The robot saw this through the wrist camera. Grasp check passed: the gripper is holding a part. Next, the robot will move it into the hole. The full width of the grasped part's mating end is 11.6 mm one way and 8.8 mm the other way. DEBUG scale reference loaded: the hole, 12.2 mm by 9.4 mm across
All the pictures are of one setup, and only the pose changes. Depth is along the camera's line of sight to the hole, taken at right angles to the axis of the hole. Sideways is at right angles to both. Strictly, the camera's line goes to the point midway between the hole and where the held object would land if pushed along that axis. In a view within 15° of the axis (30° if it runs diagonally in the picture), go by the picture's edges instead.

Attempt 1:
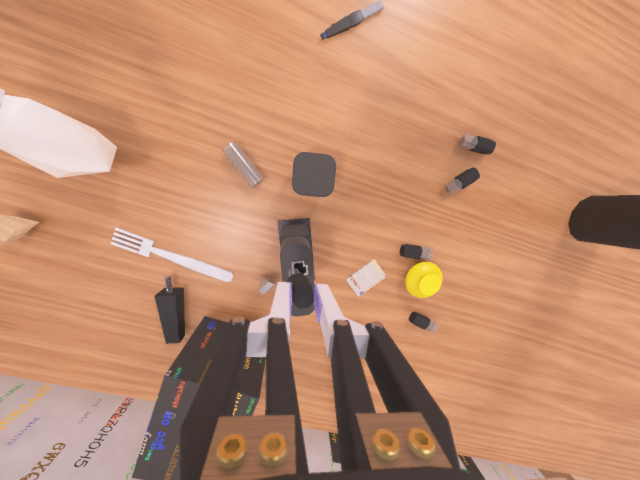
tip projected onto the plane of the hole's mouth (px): (293, 271)

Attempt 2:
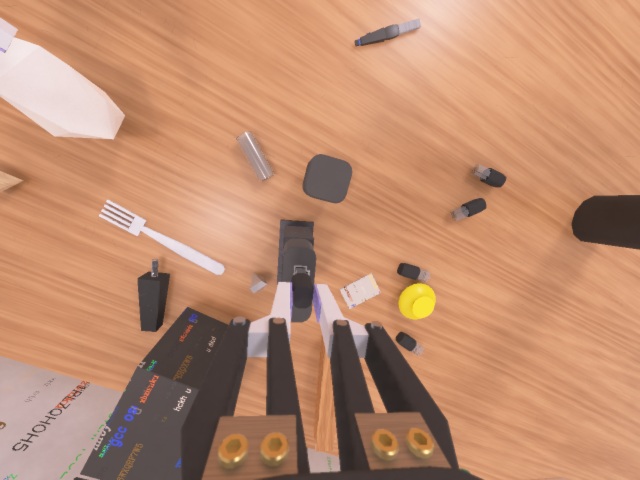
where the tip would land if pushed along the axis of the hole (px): (299, 274)

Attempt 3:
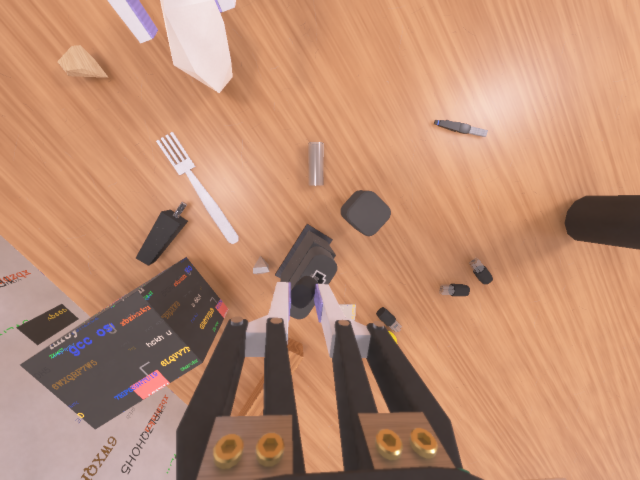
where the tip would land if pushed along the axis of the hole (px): (308, 272)

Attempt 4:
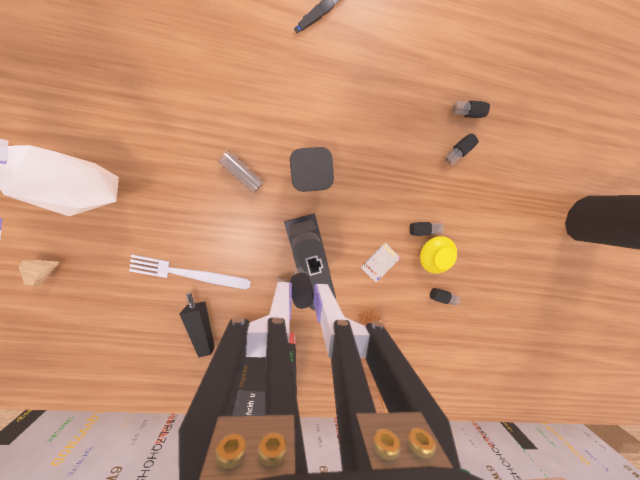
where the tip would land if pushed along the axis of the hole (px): (299, 269)

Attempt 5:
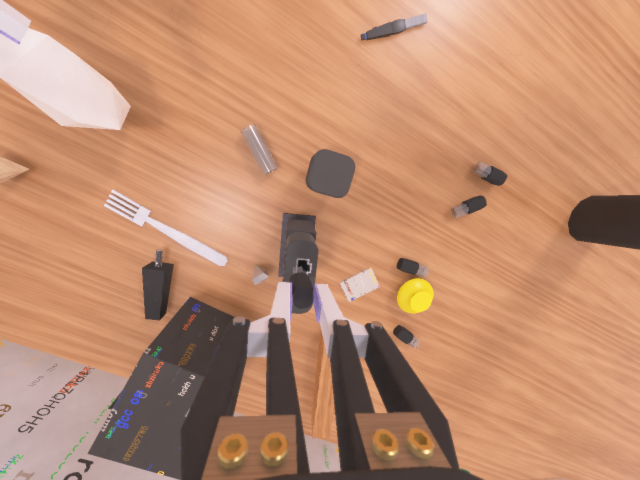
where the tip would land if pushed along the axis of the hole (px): (297, 270)

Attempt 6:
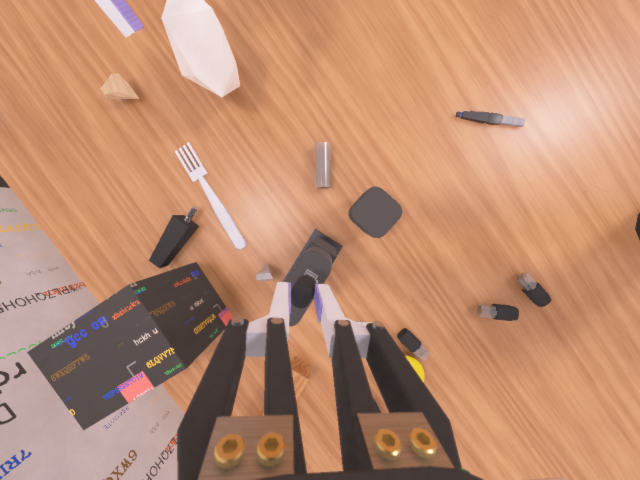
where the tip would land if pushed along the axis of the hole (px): (307, 280)

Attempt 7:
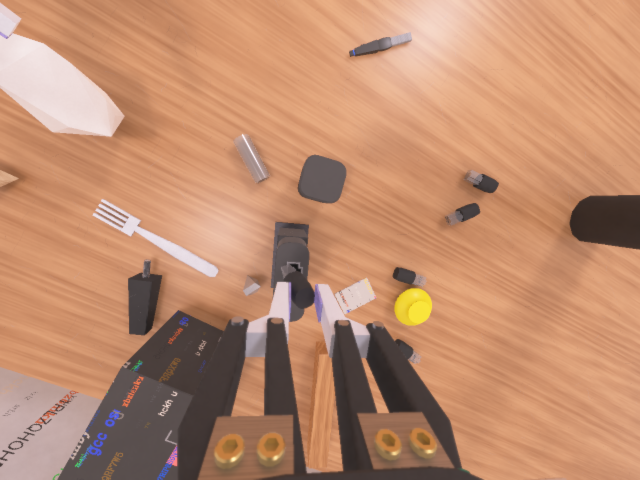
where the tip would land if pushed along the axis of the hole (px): (286, 271)

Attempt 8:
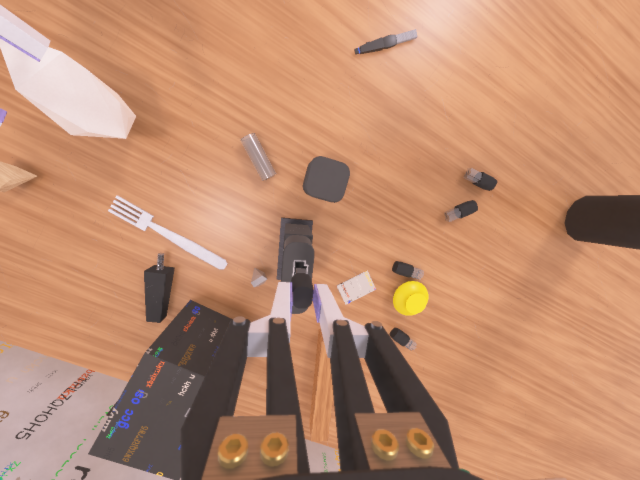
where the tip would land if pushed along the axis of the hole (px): (299, 268)
